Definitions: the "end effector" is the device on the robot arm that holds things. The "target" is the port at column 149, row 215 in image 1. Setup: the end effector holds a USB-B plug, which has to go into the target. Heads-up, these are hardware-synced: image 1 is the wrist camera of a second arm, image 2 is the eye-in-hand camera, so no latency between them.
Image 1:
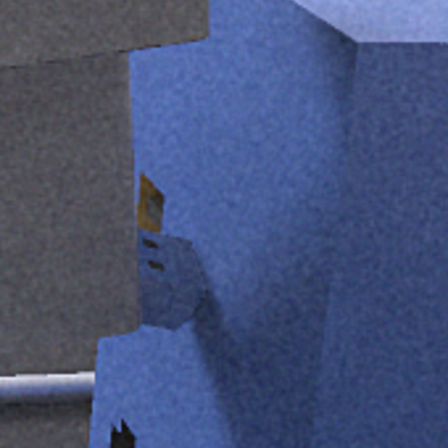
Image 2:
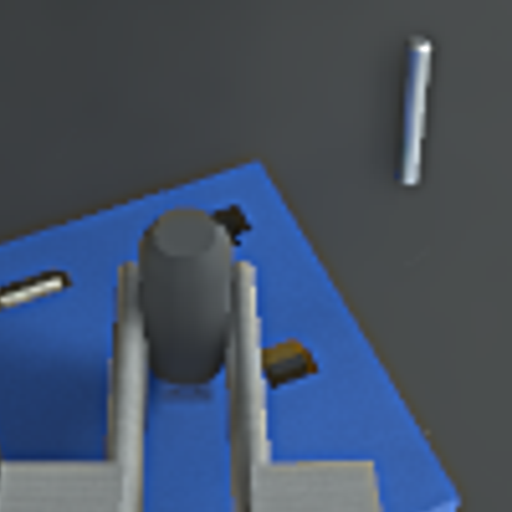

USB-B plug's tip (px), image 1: (186, 289)
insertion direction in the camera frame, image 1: [0.96, 0.01, 0.28]
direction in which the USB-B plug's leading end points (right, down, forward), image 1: [0.91, 0.24, 0.34]
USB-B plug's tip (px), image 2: (186, 381)
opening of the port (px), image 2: (286, 361)
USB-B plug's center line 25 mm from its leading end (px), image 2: (185, 318)
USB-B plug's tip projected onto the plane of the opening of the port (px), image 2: (186, 385)
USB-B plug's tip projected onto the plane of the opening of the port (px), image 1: (196, 289)

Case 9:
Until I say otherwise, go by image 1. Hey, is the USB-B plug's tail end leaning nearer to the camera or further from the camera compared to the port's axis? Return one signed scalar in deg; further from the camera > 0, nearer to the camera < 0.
-5.6

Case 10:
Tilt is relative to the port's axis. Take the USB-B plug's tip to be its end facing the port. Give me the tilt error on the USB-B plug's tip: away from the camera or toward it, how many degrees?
Away from the camera, 5.6°

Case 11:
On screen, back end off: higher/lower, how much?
Higher, 12.6°

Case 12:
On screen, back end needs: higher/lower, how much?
Lower, 12.6°

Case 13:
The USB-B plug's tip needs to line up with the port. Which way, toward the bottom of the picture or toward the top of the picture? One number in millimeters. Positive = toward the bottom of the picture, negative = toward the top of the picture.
-8.4

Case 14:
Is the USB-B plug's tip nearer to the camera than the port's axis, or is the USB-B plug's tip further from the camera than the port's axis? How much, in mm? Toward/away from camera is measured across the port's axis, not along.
14.7 mm nearer

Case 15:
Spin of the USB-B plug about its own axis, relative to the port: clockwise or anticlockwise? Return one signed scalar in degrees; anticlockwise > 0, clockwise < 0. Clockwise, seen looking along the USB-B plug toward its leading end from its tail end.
-20.7

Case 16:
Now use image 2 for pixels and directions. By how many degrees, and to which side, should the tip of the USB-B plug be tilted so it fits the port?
3.8° to the right

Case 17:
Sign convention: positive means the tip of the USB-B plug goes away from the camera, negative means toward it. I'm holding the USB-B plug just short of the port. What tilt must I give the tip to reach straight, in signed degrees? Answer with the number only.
-13.2
